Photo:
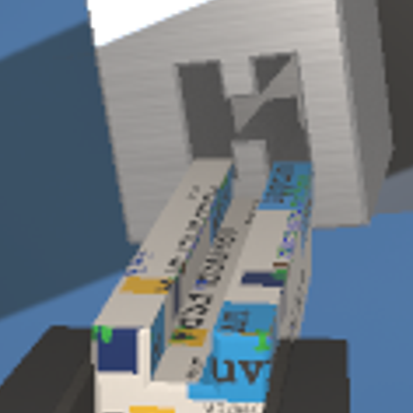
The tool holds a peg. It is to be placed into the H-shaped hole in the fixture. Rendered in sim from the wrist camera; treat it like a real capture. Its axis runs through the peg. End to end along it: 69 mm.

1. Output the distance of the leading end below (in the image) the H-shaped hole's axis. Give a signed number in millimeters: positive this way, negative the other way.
14.6
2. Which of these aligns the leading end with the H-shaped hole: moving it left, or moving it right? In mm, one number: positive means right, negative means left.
-2.8
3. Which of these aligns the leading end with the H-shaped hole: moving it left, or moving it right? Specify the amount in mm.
Left, 2.8 mm
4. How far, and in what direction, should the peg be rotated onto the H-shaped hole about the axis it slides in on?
8.7 degrees counterclockwise
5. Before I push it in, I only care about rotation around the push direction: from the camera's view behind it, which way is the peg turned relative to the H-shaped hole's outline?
Clockwise
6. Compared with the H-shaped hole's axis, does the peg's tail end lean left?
No
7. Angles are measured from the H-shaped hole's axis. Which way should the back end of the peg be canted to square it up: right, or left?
It should be canted left.
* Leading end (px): (254, 216)
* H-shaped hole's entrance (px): (243, 120)
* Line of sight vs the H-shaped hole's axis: 18.2°
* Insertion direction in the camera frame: [0.14, -0.27, 0.95]
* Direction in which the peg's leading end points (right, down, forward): [0.06, -0.27, 0.96]
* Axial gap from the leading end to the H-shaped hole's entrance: 6.5 mm
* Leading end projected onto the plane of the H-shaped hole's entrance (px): (261, 204)
